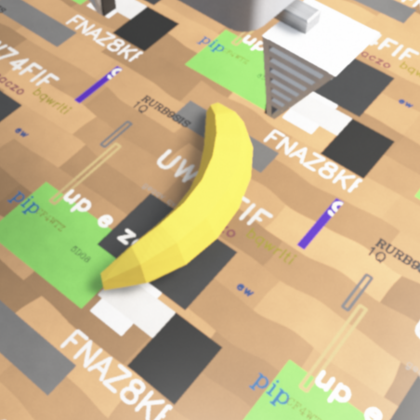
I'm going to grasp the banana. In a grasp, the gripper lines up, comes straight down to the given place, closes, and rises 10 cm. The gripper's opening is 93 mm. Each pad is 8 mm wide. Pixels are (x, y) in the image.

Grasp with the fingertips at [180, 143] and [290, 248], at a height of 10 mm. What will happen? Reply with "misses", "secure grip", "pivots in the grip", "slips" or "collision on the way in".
secure grip
